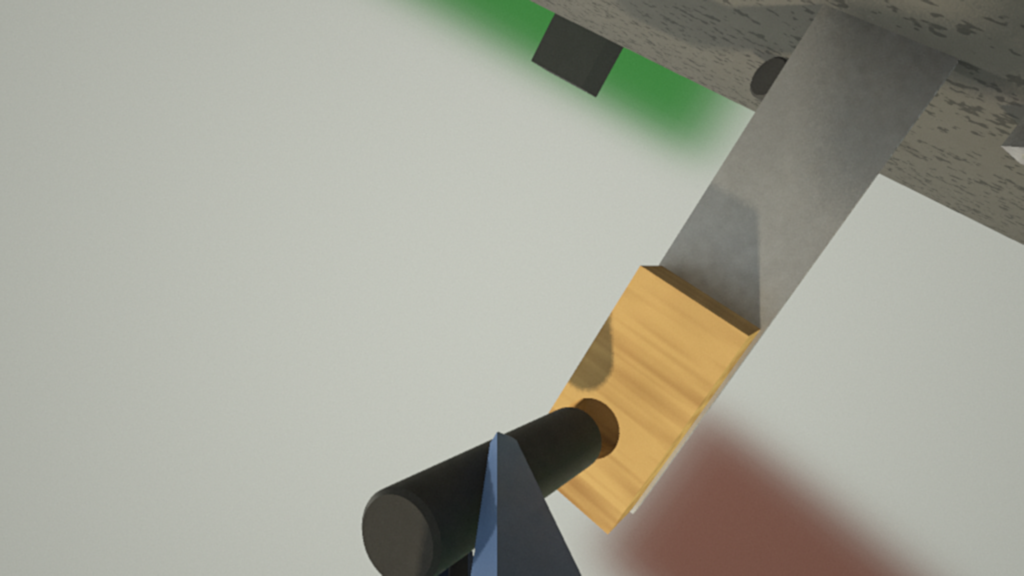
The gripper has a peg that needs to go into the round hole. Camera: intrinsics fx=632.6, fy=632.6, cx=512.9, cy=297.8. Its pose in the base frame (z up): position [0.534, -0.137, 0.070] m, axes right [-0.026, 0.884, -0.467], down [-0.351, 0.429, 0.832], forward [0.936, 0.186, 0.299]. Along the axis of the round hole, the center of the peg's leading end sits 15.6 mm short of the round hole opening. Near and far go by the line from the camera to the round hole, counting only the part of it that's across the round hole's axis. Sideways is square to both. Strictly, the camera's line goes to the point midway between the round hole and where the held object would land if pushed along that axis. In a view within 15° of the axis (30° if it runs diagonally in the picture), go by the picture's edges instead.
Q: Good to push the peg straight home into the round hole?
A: Yes. It's lined up and straight, so slide it straight in.
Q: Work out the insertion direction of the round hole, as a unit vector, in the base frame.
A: [0.82, 0.57, 0.00]
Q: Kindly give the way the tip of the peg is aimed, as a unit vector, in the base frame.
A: [0.82, 0.57, 0.01]
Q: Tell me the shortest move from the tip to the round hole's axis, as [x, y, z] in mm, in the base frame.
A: [-0.1, 0.2, 0.1]
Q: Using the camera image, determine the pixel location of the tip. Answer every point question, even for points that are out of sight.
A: [573, 437]
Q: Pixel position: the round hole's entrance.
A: [590, 428]
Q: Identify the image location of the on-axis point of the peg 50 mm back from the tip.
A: [503, 477]
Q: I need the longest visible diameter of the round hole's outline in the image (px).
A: 64 px
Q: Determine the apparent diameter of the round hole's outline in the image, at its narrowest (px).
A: 55 px
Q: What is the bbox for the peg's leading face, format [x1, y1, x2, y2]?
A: [548, 409, 599, 465]
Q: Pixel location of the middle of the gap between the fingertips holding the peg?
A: [478, 477]
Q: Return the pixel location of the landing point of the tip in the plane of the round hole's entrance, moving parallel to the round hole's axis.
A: [589, 427]
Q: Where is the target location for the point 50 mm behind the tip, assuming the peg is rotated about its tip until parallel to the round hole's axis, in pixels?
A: [502, 478]
